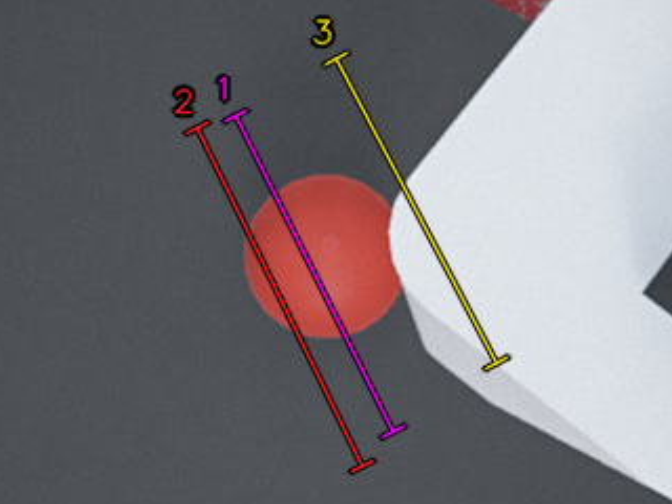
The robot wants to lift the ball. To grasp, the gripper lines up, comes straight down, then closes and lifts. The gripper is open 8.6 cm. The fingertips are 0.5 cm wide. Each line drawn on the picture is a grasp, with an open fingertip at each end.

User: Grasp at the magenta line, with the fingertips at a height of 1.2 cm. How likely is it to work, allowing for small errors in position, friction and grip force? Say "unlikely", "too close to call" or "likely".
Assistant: likely
